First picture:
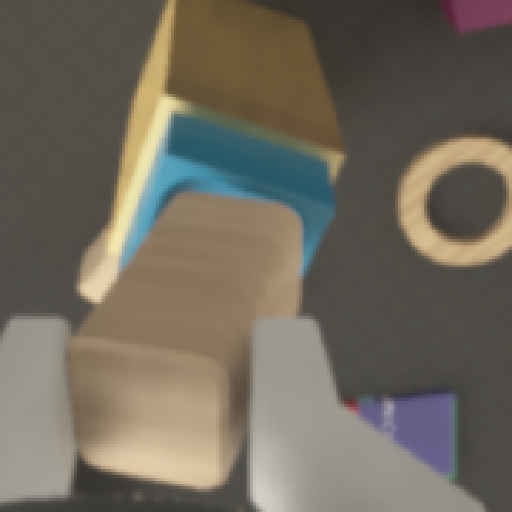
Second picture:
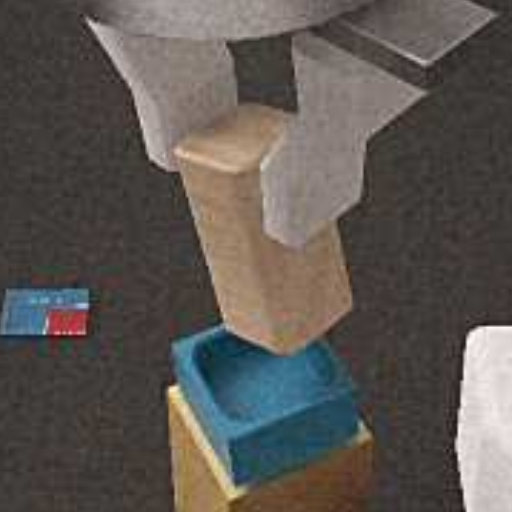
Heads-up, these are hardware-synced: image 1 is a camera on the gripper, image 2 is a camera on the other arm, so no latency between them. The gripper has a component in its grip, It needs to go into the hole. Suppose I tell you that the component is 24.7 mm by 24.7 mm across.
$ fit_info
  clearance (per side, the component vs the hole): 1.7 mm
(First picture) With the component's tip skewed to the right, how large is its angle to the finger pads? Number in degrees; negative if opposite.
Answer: 15.2
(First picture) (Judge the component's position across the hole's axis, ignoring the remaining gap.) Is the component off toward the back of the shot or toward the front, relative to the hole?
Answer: Toward the front
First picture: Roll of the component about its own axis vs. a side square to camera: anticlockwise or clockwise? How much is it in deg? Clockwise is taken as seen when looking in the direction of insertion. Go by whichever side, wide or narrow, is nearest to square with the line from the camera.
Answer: Anticlockwise, 24.7°
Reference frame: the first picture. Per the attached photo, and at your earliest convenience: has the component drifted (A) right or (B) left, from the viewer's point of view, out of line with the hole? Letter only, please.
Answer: A
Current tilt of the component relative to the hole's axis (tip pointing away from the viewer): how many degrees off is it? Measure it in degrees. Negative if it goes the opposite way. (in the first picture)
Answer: 2.8
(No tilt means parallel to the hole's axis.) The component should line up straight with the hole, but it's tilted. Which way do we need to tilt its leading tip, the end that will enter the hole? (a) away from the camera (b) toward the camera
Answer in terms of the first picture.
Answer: b
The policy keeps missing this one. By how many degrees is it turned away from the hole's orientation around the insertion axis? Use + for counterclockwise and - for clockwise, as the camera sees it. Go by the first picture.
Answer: 20.2°
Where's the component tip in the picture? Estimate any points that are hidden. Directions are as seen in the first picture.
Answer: (235, 255)
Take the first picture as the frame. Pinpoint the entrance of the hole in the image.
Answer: (221, 253)
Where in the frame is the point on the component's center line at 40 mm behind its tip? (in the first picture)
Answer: (165, 382)
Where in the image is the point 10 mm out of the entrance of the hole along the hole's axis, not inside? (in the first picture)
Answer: (220, 282)
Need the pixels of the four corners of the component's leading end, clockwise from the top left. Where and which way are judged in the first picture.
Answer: (175, 192), (298, 208), (293, 316), (178, 298)
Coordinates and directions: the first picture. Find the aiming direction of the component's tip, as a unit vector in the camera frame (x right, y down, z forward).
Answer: [0.26, -0.54, 0.80]
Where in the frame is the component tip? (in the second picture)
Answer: (290, 318)
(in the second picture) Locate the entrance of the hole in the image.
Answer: (262, 364)
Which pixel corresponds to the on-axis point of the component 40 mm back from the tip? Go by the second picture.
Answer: (252, 170)
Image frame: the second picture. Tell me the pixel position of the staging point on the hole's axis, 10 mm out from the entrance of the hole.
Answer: (259, 337)
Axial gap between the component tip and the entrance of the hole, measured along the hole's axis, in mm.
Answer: 13 mm
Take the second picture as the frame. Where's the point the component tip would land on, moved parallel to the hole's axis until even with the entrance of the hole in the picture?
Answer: (292, 352)
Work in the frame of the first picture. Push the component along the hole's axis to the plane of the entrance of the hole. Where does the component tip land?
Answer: (235, 219)
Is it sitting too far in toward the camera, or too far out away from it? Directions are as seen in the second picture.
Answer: Too far out away from it
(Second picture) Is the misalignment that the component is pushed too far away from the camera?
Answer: Yes
